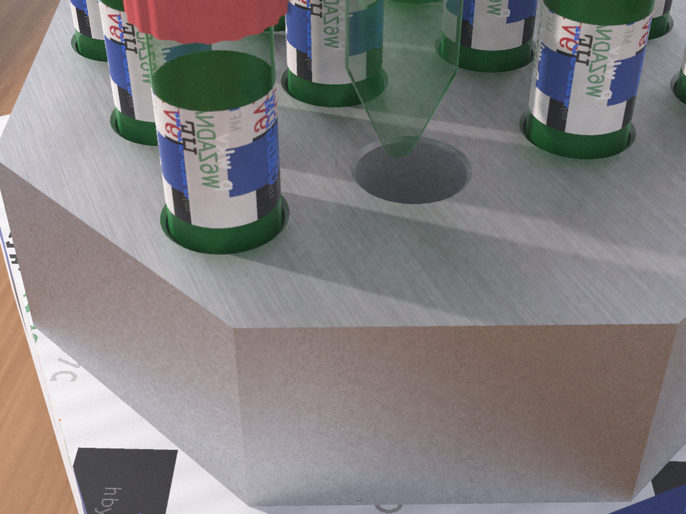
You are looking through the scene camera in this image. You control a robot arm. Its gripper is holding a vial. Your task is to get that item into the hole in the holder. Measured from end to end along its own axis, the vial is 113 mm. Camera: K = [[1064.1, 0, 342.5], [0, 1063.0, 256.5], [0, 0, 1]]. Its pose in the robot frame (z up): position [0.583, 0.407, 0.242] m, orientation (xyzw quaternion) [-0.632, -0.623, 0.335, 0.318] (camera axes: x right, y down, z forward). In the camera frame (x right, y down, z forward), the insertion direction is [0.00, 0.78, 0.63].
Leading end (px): (398, 150)
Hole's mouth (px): (411, 168)
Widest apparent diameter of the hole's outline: 112 px
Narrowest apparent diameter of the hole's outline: 62 px
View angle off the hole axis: 56°
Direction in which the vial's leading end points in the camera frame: [0.00, 0.78, 0.63]
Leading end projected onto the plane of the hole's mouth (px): (397, 162)
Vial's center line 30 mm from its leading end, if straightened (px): (402, 33)
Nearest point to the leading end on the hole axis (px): (411, 156)

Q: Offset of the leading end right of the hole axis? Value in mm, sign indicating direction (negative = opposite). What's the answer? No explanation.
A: -3

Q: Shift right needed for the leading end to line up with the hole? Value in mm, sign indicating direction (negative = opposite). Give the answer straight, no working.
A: +3

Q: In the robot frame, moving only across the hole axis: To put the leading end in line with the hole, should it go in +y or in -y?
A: +y

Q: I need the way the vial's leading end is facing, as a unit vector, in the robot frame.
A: [-0.06, -0.03, -1.00]

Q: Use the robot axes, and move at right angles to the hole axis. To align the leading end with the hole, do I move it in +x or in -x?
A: +x

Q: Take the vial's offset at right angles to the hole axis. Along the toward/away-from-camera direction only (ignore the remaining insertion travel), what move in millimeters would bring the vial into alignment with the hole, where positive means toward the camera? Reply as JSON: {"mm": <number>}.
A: {"mm": 2}

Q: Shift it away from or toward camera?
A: Toward

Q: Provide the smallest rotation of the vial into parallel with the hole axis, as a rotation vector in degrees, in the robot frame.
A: [0, 0, 0]

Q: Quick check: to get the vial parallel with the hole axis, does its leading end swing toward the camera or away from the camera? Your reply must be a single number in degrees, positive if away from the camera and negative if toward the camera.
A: 0

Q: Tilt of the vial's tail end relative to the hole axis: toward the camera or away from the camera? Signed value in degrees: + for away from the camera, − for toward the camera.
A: 0
